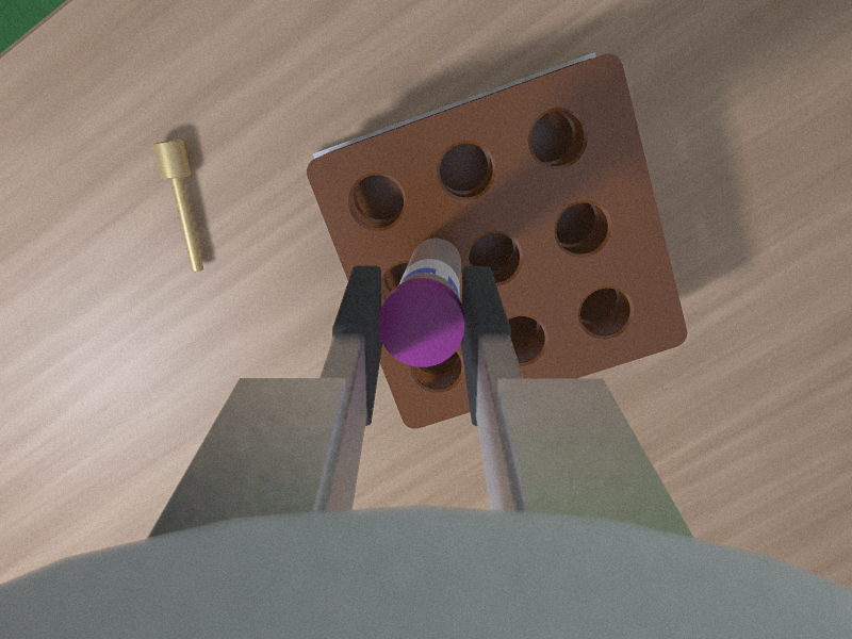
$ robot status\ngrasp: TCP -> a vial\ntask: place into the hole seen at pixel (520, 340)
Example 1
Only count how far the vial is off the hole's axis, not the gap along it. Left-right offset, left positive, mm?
19.5 mm
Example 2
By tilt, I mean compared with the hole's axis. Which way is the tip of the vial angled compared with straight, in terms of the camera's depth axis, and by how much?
Away from the camera, 2°
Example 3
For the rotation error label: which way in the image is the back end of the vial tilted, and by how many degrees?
Left, 4°
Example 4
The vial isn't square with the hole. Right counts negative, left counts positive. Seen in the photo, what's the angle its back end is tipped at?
4°
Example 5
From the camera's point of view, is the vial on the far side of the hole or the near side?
The near side
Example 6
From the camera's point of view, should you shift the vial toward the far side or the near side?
The far side
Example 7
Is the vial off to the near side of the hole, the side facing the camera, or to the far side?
near
